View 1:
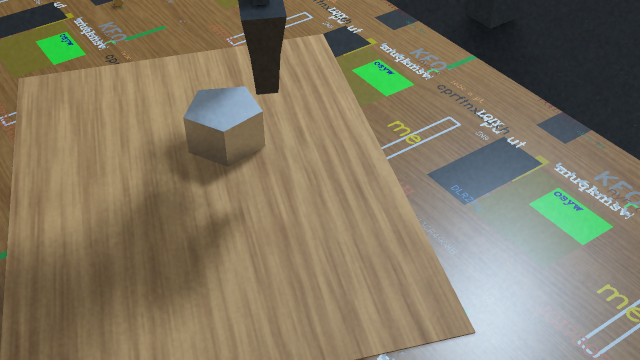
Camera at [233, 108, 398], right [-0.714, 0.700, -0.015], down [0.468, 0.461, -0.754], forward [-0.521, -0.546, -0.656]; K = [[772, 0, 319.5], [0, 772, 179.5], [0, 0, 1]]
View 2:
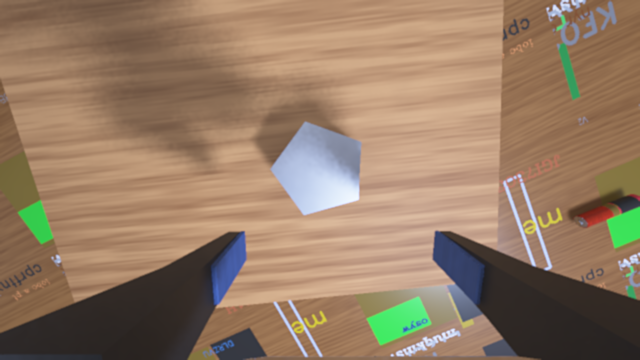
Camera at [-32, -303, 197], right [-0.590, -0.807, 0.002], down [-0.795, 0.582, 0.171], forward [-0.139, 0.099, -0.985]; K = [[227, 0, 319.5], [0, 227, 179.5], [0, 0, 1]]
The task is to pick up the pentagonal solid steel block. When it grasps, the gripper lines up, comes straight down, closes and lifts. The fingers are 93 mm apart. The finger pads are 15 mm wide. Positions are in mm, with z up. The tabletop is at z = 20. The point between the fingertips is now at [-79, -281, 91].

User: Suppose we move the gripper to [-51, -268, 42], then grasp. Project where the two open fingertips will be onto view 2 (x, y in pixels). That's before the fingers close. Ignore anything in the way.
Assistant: [229, 192] and [362, 192]

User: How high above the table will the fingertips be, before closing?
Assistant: 22 mm

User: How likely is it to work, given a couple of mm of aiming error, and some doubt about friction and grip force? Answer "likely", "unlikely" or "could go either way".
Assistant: could go either way

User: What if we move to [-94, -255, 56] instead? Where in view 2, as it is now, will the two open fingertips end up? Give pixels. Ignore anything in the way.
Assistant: [247, 260] and [386, 259]

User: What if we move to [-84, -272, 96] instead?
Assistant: [235, 266] and [427, 266]
